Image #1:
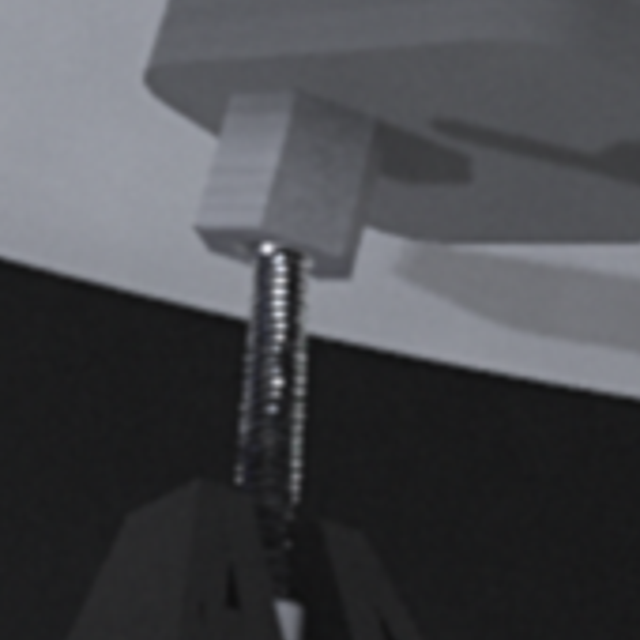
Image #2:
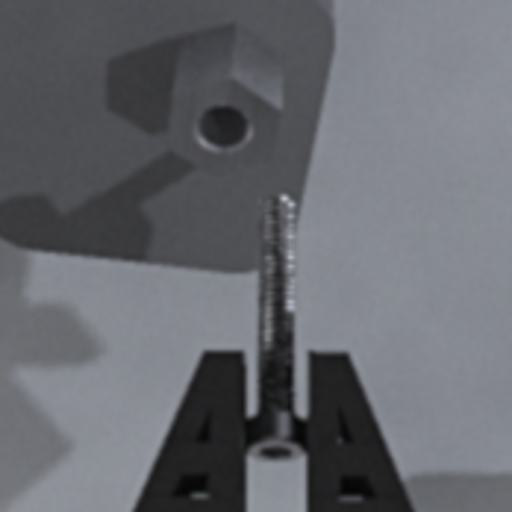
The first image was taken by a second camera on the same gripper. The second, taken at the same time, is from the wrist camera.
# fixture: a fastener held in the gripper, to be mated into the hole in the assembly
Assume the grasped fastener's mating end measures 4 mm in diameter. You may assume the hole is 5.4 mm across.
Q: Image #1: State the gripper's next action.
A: Swing the fastener's tail end 11° left and 14° away from the camera, pivoting on its leading end. Shift the fastener 0.7 mm left and 10.0 mm away from the camera. Then slide it straight in.
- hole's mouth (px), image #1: (272,254)
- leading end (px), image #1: (282,255)
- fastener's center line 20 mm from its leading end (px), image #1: (264,527)
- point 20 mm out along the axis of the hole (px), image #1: (198,506)
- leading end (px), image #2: (277,204)
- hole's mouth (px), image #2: (223,129)
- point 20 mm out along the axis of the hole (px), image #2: (212,253)
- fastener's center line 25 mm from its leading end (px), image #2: (275,417)
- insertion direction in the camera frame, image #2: [0.01, -0.75, 0.66]
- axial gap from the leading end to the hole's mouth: 2.4 mm
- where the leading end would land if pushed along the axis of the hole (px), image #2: (277,190)
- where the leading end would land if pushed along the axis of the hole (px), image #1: (291,223)
